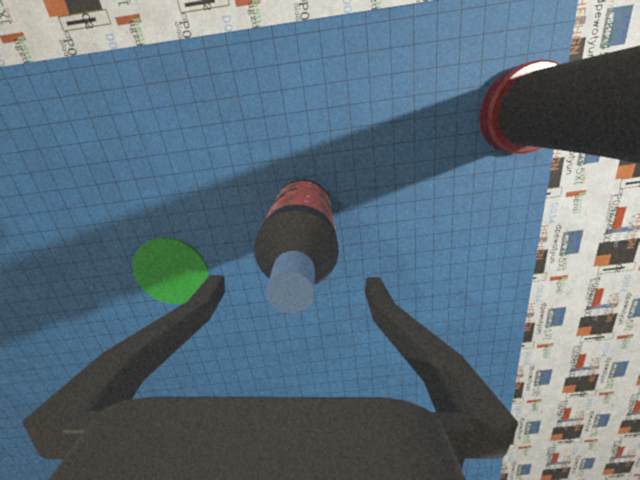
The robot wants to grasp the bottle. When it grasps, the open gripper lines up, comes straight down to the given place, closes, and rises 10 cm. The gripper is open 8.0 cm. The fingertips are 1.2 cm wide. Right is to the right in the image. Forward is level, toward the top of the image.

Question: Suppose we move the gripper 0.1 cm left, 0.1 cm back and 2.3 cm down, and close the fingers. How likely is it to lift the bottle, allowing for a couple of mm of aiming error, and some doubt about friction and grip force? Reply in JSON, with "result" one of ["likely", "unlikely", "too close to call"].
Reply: {"result": "likely"}

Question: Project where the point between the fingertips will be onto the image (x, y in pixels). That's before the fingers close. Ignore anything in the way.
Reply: (295, 267)

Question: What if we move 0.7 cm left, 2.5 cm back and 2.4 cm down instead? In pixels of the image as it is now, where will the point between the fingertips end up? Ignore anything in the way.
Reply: (287, 299)

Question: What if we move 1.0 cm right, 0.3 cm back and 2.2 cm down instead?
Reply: (312, 271)
